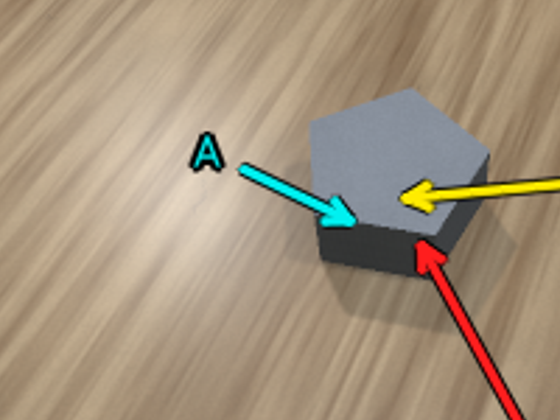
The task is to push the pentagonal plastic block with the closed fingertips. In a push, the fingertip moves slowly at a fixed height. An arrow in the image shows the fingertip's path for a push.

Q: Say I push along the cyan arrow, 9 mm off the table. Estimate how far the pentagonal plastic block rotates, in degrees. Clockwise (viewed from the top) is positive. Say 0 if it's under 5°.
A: -25
